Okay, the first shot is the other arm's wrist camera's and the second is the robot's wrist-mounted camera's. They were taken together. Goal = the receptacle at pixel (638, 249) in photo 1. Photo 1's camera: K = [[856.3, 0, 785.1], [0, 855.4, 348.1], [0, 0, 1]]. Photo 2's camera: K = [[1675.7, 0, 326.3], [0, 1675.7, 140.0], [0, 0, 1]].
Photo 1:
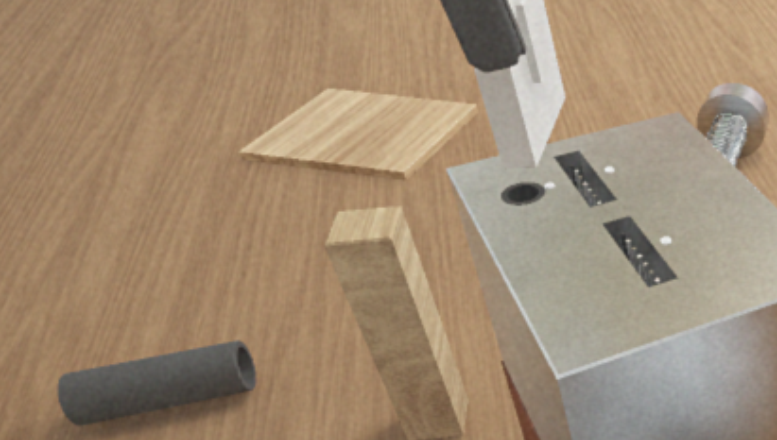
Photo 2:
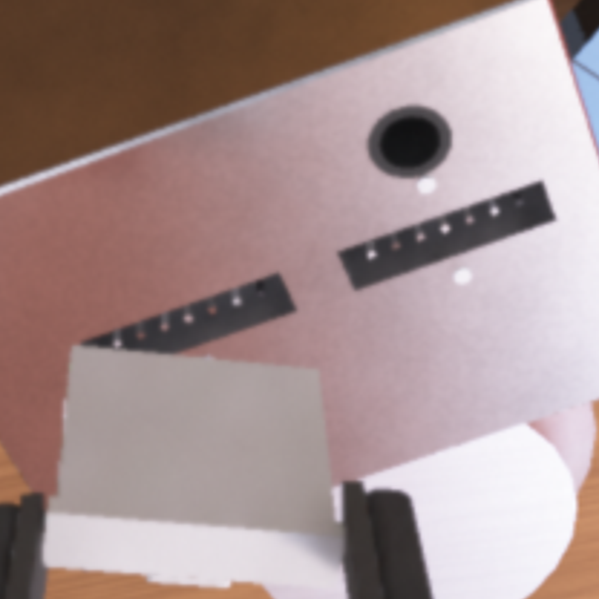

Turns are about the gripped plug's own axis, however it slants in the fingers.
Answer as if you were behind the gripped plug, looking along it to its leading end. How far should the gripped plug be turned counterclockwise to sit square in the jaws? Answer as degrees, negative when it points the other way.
9

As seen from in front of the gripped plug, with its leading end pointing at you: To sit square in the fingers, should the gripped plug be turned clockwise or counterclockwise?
Clockwise
